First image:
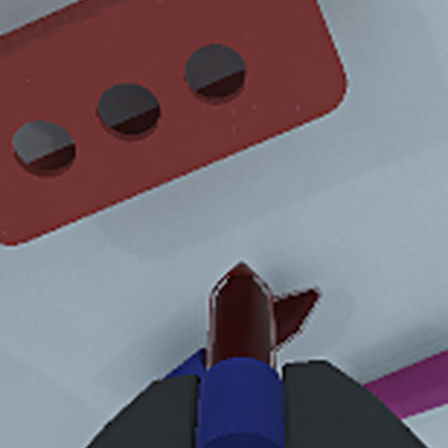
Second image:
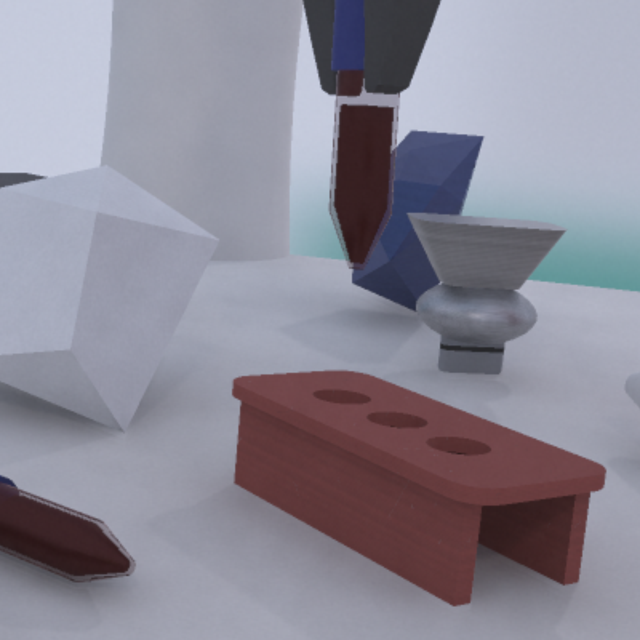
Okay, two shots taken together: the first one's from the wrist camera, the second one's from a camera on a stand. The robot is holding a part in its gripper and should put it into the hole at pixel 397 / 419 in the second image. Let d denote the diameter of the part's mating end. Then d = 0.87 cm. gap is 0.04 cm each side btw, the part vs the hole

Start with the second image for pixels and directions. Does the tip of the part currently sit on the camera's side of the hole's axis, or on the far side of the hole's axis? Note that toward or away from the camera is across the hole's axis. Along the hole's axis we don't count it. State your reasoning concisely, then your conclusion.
The second image: tip at [356, 268], hole at [397, 419]
The first image: tip at [241, 268], hole at [129, 112]
Let g be the gap along the axis, d the offset away from the second image's camera, and s the offset to the right in the second image
s ≈ -8.1 mm
In the second image it looks 20.1 mm out along the axis: 0.97 g + 0.25 d = 20.1
In the first image it looks 16.2 mm across the axis (right is positive): -0.99 d + 0.16 s = 16.2
Solving: g = 25.3 mm, d = -17.7 mm
Answer: Camera's side

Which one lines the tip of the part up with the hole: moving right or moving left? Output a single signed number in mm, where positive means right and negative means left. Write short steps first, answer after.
Tip at [356, 268], hole at [397, 419]
Gap along the axis ≈ 25.2 mm
Pushed straight in, it lands at [339, 444]
Its miss has a component of 54.9 px left
Scale that way ≈ 6.8 px/mm
Offset = 54.9 / 6.8 = 8.1 mm
Answer: 8.1

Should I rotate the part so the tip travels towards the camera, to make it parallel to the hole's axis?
No
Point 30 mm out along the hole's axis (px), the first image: [126, 212]
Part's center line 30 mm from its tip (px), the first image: [241, 408]
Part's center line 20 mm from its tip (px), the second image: [366, 122]
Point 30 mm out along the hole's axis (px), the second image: [417, 225]
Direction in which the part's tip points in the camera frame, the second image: [-0.06, 0.99, 0.13]
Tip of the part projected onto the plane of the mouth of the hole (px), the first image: [230, 183]

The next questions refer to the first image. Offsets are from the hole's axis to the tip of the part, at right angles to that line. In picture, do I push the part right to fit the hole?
No

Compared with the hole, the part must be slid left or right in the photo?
Left
